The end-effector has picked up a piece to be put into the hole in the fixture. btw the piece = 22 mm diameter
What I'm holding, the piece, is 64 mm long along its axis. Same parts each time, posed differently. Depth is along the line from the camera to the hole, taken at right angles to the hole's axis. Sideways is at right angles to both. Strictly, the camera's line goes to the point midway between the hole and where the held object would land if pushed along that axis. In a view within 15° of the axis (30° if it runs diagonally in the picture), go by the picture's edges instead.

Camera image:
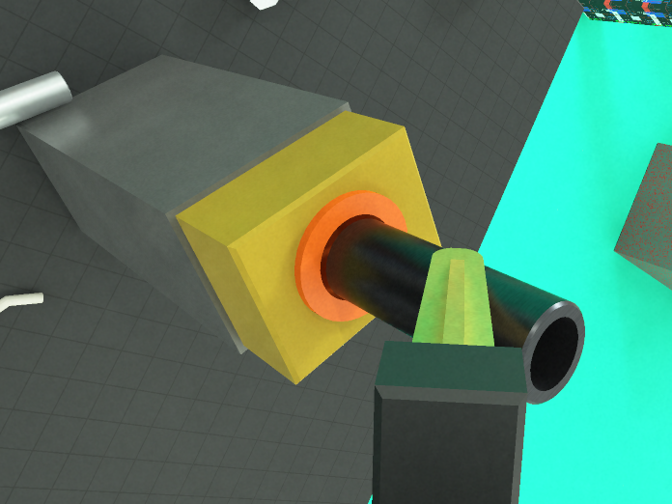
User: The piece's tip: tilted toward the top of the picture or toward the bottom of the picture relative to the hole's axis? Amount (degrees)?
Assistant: 0°
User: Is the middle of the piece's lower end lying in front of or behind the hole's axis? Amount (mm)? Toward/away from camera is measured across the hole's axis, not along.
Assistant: 0.0 mm
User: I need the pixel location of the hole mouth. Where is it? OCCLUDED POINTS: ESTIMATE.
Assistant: (357, 257)
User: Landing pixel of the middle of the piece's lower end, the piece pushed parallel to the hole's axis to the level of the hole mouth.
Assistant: (357, 257)
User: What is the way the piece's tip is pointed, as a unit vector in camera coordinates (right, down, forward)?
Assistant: [-0.71, -0.21, 0.68]

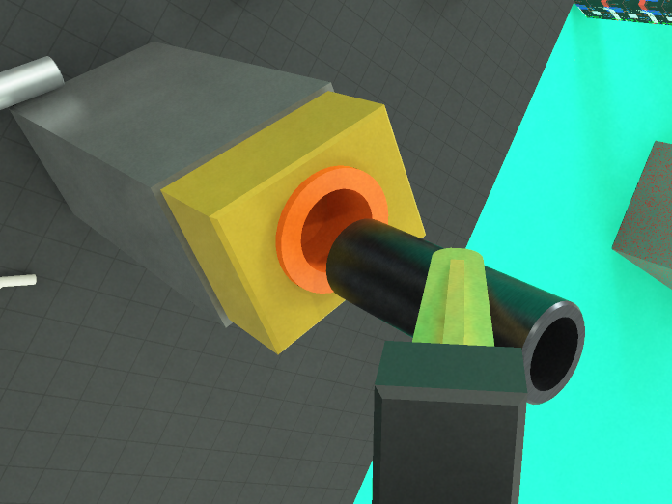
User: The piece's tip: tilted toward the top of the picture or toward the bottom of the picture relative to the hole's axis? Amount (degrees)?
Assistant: 0°
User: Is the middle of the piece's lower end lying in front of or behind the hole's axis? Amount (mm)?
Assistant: 2.1 mm behind
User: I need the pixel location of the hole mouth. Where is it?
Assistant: (338, 231)
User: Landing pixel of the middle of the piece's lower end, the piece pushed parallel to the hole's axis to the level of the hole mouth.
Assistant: (336, 247)
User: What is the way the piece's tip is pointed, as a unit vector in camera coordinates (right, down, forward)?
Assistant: [-0.71, -0.21, 0.68]

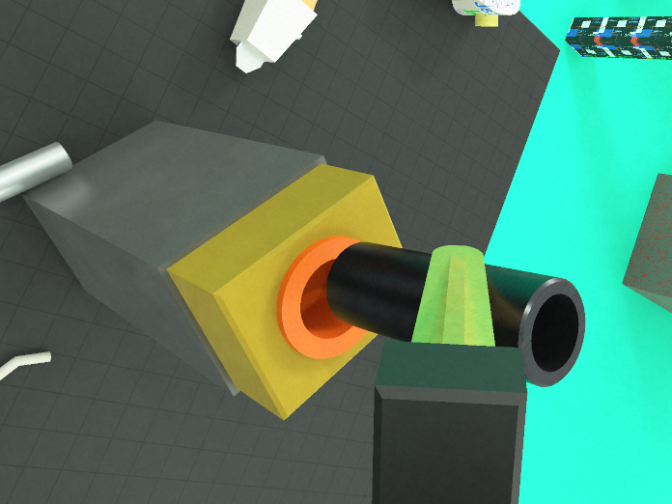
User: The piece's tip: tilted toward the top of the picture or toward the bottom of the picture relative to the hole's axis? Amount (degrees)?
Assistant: 5° down
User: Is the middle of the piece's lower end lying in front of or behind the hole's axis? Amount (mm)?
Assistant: 8.6 mm in front
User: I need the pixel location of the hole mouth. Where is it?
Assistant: (335, 298)
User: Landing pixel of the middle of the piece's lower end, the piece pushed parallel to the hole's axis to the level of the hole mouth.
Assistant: (323, 268)
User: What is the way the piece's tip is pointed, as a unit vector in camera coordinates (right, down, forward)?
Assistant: [-0.71, -0.03, 0.70]

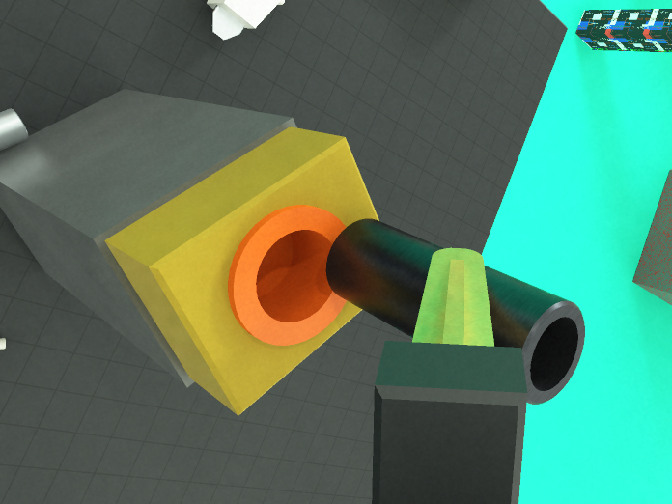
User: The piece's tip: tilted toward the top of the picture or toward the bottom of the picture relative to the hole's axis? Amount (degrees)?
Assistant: 3° up
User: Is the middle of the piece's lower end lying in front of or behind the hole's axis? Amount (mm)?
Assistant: 13.7 mm behind
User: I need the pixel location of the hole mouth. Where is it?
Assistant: (299, 276)
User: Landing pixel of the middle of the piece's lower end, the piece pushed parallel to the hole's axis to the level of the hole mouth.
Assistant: (353, 256)
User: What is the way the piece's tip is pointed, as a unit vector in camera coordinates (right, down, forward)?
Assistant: [-0.71, -0.21, 0.68]

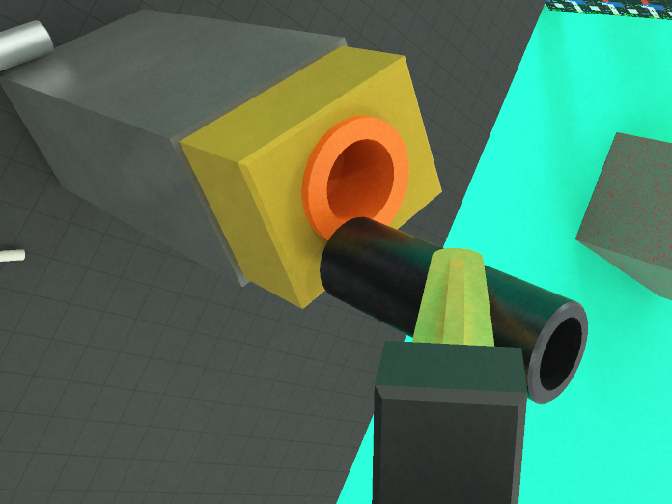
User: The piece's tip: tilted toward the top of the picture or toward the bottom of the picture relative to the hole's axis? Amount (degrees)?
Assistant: 1° up
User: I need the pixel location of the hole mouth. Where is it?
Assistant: (361, 182)
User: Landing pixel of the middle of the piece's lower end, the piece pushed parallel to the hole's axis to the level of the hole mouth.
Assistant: (337, 250)
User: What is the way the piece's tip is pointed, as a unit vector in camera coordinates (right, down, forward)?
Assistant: [-0.76, -0.22, 0.61]

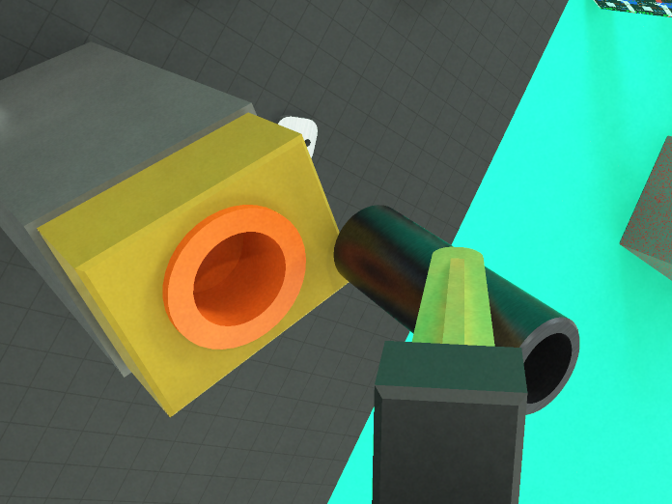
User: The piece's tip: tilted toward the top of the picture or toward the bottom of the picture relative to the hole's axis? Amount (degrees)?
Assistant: 5° up
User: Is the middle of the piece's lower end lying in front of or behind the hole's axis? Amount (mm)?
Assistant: 24.6 mm behind
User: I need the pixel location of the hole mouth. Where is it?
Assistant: (241, 279)
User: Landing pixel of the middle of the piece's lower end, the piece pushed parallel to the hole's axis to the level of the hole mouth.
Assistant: (359, 238)
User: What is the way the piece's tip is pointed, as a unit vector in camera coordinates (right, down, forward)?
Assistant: [-0.64, -0.31, 0.70]

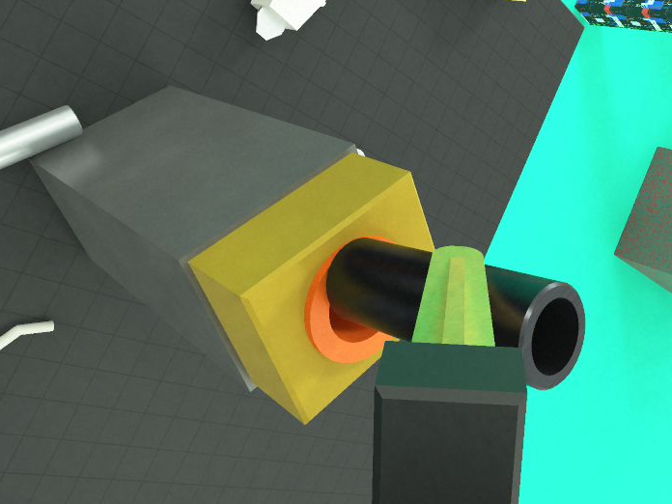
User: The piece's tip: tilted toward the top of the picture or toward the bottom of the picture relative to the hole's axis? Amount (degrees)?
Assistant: 7° down
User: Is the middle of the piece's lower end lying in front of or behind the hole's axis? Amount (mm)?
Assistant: 7.1 mm in front
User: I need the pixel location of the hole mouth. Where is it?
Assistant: (365, 300)
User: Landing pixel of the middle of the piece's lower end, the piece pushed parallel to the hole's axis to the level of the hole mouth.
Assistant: (356, 276)
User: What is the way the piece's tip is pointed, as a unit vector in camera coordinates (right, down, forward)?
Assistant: [-0.71, -0.06, 0.70]

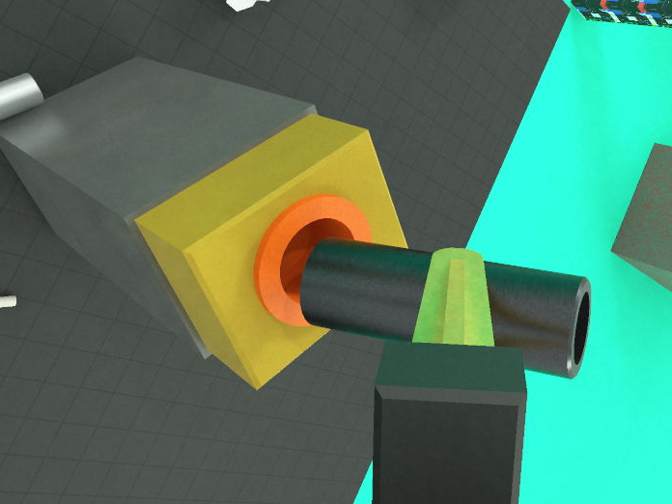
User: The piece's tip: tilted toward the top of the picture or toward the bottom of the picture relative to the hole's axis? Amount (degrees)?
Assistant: 16° down
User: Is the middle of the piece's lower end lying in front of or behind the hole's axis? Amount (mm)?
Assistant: 4.4 mm in front
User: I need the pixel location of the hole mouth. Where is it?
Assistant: (319, 261)
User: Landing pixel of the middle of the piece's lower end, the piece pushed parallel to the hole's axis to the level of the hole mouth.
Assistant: (300, 267)
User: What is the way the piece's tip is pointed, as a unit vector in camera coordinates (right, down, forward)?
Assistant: [-0.93, -0.10, 0.34]
